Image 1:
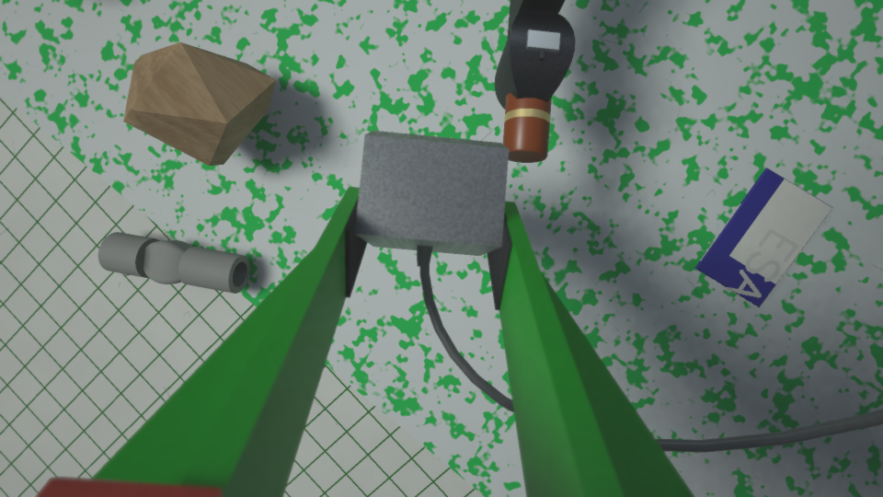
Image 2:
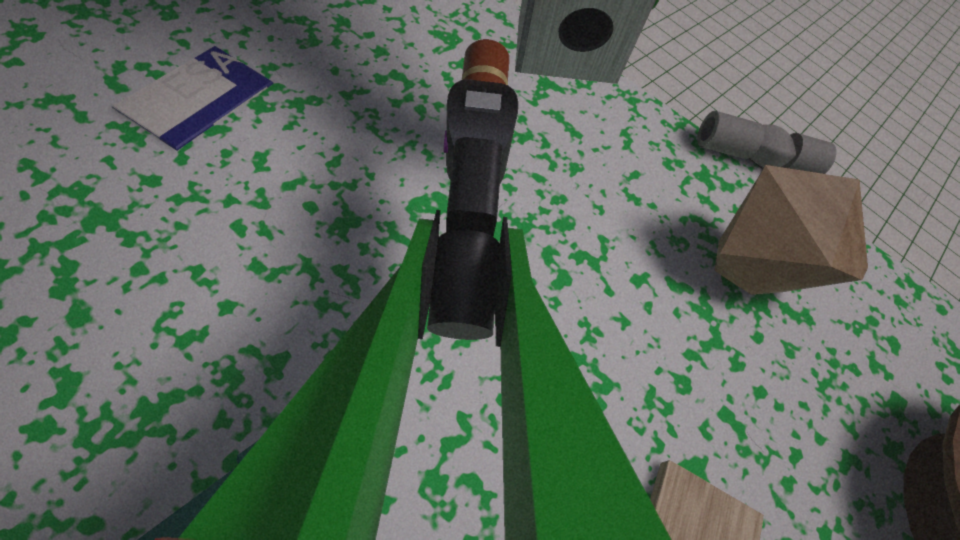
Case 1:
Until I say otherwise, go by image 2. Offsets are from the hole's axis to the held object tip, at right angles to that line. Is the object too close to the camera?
No.
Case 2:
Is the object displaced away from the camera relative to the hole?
Yes
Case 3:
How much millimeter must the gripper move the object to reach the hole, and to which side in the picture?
30.1 mm to the right
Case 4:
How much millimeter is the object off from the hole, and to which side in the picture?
30.1 mm to the left
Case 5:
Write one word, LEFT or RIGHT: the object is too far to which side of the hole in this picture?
LEFT
